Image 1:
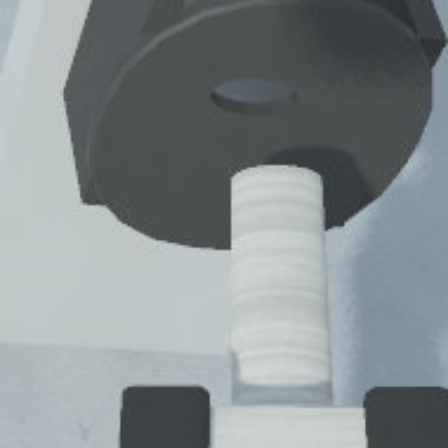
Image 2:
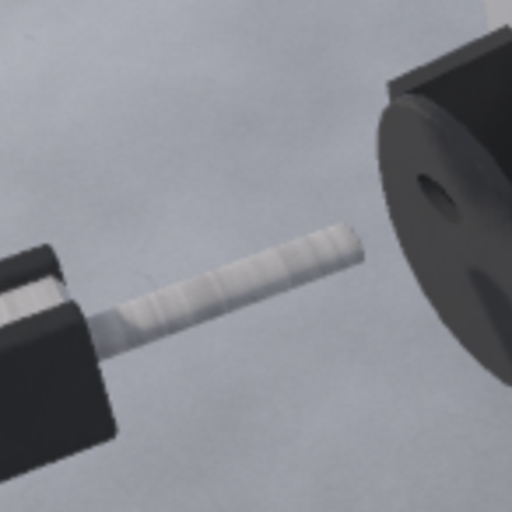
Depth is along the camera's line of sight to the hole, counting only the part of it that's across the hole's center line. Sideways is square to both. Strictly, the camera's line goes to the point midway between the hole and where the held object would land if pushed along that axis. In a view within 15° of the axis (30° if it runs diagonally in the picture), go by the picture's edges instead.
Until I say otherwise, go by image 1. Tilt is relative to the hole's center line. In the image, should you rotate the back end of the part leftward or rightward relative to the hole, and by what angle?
Rightward, 10°
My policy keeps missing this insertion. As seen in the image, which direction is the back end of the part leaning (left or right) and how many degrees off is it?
Left, 10 degrees
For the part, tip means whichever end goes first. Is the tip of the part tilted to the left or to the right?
The tip is tilted to the right.
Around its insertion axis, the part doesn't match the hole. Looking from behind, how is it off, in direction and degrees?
Counter-clockwise by 18°
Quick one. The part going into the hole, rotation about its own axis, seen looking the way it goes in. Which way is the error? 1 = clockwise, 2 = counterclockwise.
2
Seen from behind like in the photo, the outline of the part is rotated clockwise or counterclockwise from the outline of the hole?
counterclockwise
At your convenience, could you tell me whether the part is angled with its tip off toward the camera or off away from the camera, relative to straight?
Away
